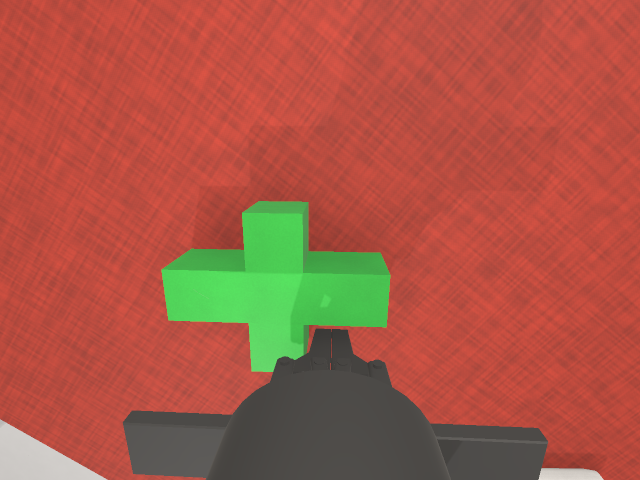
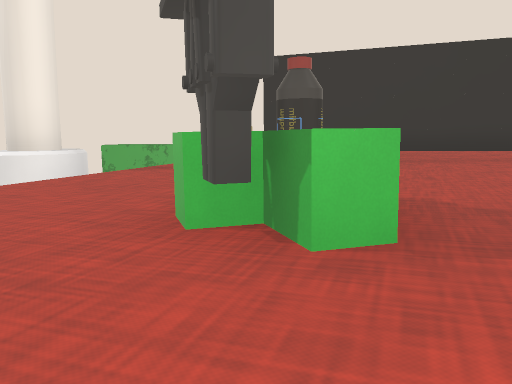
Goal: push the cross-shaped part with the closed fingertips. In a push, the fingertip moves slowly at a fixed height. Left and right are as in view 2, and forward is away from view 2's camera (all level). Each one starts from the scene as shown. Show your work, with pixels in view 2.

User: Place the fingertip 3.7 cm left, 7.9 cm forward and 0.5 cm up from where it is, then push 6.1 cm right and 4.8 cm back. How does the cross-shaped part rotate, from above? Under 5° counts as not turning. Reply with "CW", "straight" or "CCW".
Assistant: Center of mass: (284, 173)
Path: (160, 153) to (295, 156)
The line of the push goes through the center of mass.
That leaves almost no lever to turn it.
Answer: straight

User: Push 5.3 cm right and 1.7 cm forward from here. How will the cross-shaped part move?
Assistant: Center of mass: (284, 173)
Path: (225, 180) to (385, 173)
Looking along the push, its line passes 2.7 cm right of the center of mass.
Pushing on the right turns it counterclockwise.
Answer: It slides, and turns counterclockwise by about 40° (seen from above).

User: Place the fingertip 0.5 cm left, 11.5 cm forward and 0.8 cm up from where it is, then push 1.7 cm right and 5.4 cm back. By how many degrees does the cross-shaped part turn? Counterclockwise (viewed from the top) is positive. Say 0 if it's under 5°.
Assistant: Center of mass: (284, 173)
Path: (230, 145) to (261, 147)
The line of the push goes through the center of mass.
That leaves almost no lever to turn it.
Answer: 0

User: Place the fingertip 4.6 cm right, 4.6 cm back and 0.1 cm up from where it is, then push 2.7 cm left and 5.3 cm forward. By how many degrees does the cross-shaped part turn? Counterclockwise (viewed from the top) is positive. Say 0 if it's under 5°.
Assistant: Center of mass: (284, 173)
Path: (441, 196) to (285, 174)
Looking along the push, its line passes 1.4 cm left of the center of mass.
Pushing on the left turns it clockwise.
Answer: -7

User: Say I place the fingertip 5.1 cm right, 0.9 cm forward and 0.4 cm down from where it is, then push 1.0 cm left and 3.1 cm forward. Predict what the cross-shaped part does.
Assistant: Center of mass: (284, 173)
Path: (385, 186) to (337, 177)
Looking along the push, its line passes 2.2 cm right of the center of mass.
Pushing on the right turns it counterclockwise.
Answer: It slides, and turns counterclockwise by about 20° (seen from above).
